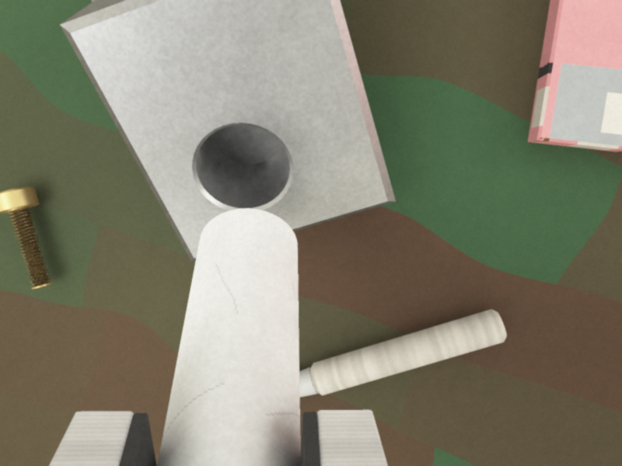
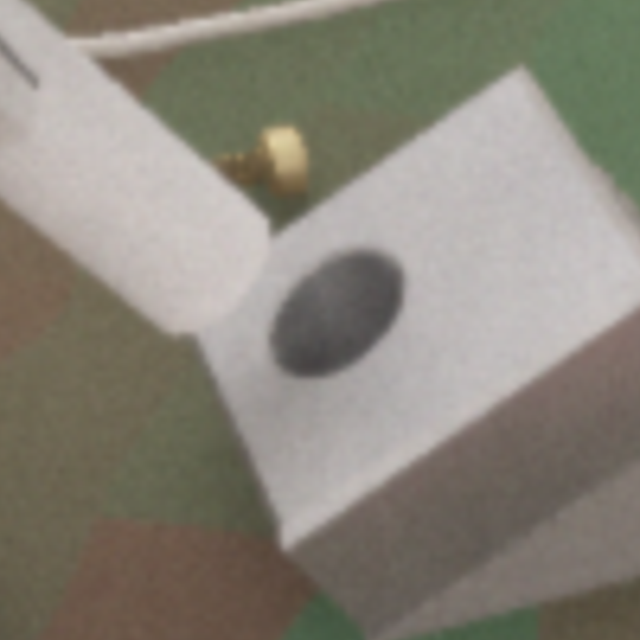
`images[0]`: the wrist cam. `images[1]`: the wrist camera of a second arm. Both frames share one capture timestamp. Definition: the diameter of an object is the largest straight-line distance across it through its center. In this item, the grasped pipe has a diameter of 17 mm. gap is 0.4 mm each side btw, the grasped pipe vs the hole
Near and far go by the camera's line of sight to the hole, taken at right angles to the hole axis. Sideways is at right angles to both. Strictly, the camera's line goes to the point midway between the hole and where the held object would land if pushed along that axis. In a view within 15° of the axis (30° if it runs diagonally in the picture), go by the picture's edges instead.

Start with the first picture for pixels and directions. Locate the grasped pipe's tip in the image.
(248, 246)
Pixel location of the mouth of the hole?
(243, 170)
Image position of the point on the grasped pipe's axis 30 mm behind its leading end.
(235, 398)
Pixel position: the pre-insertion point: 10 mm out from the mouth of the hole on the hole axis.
(239, 196)
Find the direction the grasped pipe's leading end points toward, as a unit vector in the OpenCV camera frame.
[-0.03, -0.65, 0.76]
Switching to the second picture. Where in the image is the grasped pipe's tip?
(209, 269)
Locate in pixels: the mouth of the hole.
(333, 311)
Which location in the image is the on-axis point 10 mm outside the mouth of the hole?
(288, 259)
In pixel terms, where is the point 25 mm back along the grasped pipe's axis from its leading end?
(57, 139)
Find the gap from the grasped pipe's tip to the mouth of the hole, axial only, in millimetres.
14 mm
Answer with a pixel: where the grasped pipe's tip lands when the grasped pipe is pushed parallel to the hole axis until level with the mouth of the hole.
(276, 343)
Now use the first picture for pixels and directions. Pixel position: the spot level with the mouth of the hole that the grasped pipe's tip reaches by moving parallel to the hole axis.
(252, 204)
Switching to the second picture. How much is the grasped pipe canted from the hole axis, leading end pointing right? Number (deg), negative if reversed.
6.4
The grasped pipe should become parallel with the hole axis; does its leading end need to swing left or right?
Left
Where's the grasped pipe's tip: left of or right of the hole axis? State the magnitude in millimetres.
Left, 7 mm
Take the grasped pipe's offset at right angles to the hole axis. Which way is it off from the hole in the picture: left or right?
Left
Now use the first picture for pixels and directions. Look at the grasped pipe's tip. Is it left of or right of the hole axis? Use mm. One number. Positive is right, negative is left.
3
